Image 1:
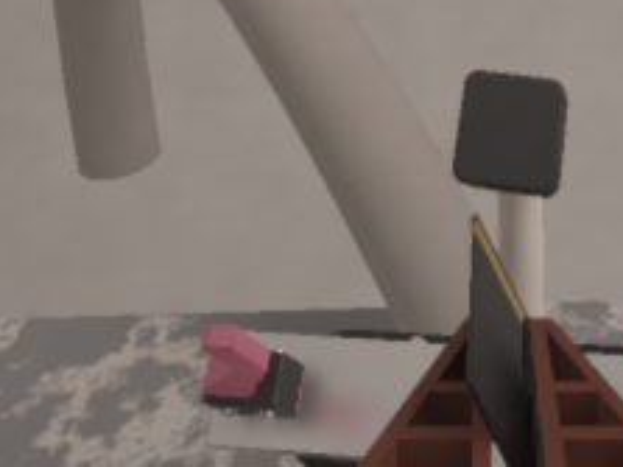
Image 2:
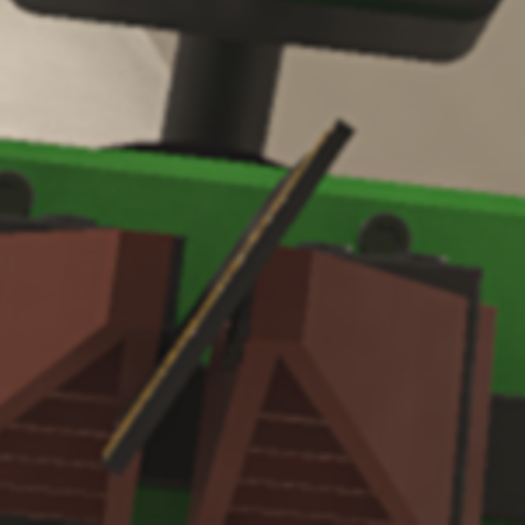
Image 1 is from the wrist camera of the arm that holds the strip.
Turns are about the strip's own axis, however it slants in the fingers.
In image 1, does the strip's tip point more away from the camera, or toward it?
away
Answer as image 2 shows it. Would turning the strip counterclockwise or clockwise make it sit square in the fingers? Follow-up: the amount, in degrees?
counterclockwise, 28°
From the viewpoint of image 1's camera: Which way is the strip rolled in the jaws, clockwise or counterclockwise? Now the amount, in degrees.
counterclockwise, 28°
